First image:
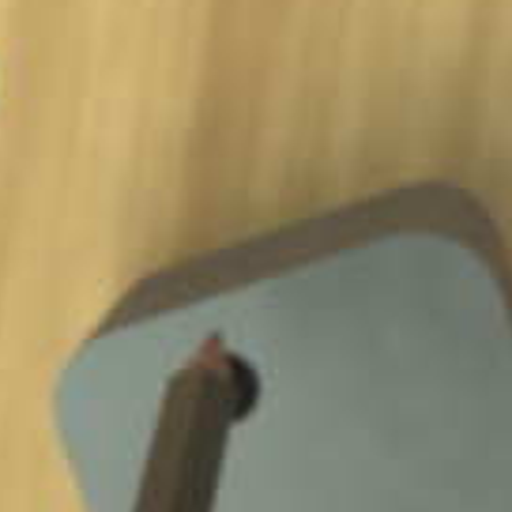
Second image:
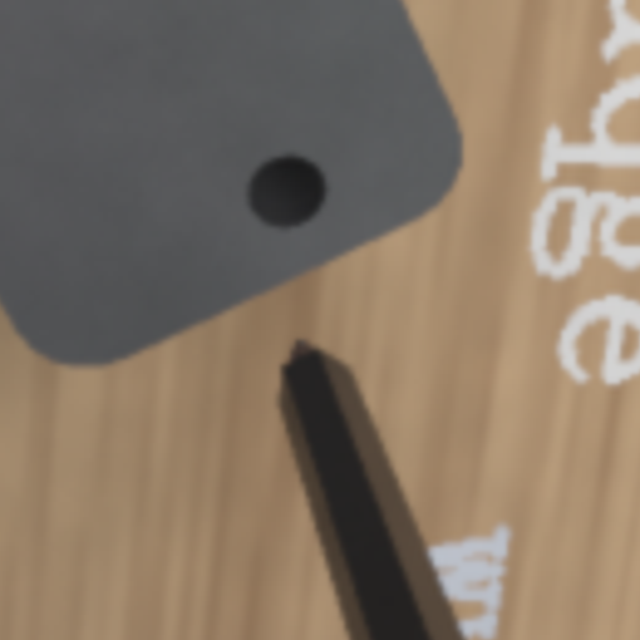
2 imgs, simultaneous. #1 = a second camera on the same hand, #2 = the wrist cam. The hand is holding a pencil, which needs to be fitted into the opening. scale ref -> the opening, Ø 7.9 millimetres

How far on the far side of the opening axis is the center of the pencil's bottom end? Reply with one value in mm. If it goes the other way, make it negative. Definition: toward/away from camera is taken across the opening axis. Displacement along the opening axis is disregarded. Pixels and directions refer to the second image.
9

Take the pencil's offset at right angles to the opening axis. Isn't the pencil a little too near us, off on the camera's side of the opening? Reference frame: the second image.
No

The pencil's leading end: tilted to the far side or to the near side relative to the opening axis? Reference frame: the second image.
far side

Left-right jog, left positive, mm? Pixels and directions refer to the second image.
-3 mm

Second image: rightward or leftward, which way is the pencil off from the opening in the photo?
leftward
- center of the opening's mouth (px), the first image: (222, 388)
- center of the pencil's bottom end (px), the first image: (216, 331)
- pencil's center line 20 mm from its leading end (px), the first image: (192, 431)
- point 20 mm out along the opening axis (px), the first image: (196, 439)
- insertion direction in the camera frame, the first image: [0.23, -0.15, 0.96]
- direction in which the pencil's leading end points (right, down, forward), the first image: [0.20, -0.38, 0.90]
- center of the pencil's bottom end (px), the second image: (298, 342)
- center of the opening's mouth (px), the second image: (287, 192)
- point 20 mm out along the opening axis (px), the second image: (315, 287)
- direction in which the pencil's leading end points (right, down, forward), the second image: [-0.20, -0.07, 0.98]
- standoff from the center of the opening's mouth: 14 mm
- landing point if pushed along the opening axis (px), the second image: (280, 274)
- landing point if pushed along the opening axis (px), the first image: (233, 302)

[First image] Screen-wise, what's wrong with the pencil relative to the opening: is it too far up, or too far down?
It's too far up on the screen.
